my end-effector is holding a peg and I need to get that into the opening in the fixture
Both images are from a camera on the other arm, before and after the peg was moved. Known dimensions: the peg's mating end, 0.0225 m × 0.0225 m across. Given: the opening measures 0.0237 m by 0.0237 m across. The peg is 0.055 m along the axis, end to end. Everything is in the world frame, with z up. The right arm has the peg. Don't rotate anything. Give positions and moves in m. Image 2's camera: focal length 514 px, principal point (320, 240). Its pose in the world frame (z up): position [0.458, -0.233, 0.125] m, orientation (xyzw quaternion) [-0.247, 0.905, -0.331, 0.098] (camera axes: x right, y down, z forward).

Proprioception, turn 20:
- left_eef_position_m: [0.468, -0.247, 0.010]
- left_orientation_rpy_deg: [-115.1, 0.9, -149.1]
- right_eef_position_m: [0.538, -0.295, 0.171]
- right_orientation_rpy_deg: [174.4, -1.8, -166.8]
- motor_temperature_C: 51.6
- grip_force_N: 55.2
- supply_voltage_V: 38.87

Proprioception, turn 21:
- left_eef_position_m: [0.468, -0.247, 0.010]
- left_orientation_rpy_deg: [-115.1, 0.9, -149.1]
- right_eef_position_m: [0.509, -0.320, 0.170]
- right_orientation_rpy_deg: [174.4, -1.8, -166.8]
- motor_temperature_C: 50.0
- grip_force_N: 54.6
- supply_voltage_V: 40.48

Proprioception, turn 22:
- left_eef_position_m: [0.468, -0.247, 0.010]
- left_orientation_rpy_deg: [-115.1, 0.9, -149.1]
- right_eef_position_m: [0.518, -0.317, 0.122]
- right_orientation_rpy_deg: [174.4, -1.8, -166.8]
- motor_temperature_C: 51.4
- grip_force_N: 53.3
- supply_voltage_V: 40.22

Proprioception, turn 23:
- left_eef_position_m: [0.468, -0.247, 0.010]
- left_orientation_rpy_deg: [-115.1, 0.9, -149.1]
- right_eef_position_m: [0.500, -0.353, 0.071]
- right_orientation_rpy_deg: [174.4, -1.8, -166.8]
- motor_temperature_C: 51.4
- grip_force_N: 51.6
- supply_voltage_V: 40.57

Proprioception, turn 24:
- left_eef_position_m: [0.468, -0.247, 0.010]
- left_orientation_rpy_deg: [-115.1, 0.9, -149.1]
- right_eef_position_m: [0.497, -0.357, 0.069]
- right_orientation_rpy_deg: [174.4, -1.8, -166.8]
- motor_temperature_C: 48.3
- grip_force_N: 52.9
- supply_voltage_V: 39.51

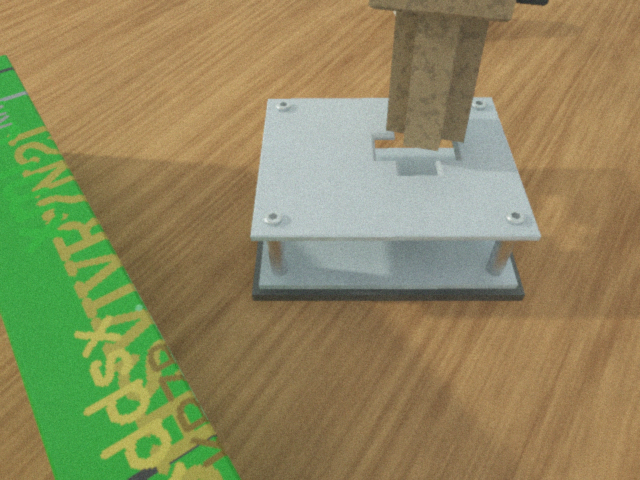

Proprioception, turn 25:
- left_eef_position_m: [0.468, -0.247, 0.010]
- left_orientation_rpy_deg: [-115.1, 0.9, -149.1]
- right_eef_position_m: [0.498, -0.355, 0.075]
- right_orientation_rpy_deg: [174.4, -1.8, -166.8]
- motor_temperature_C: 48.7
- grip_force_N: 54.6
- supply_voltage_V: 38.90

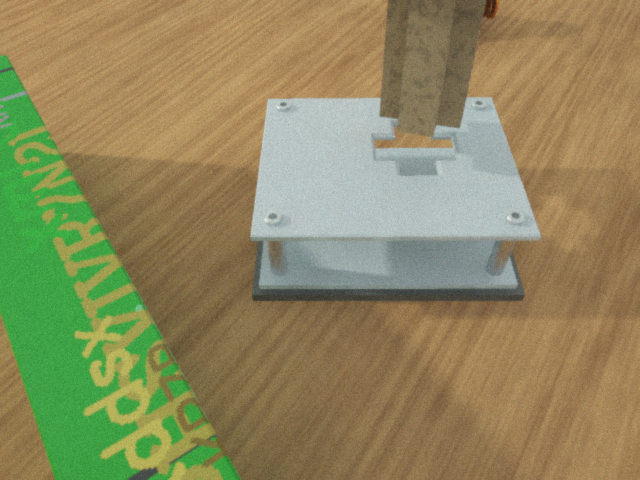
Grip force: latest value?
54.6 N
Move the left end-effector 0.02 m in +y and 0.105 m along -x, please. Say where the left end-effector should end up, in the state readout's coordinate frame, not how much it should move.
[0.363, -0.227, 0.010]
